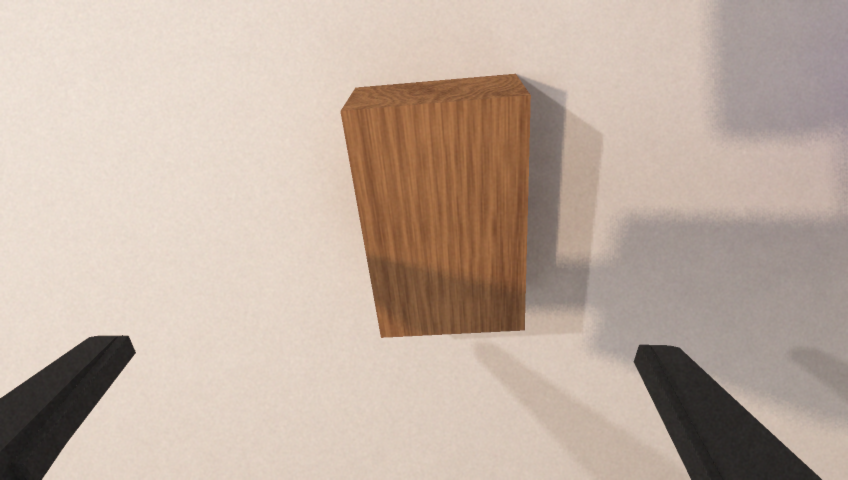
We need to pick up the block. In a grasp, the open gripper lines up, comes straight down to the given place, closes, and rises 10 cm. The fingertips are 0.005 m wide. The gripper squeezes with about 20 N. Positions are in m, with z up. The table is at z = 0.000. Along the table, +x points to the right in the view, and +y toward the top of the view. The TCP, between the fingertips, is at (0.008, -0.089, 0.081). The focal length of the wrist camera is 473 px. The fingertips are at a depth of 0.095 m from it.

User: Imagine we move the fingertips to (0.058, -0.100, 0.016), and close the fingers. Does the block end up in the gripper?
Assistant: No

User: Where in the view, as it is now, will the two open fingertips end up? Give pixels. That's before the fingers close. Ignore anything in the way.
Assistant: (401, 234) and (709, 238)

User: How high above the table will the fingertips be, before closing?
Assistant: 0.016 m

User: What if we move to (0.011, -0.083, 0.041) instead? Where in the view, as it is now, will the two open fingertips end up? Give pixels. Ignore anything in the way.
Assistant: (217, 222) and (596, 226)

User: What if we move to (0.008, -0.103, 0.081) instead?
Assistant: (154, 392) and (619, 401)

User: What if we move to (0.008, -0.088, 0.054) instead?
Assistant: (191, 263) and (596, 269)
